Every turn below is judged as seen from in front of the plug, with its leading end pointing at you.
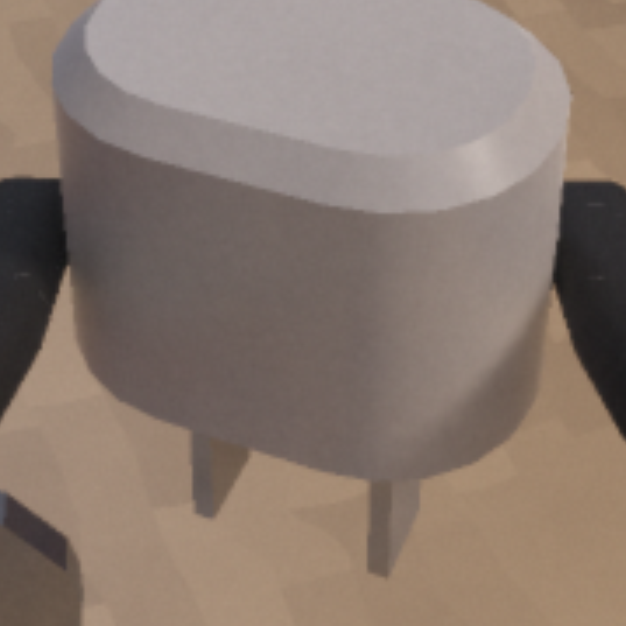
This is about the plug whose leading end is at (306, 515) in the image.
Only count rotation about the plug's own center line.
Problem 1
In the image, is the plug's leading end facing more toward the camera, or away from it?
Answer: away
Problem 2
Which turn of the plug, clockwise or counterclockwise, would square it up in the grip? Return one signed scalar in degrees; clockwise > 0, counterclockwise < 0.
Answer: 22
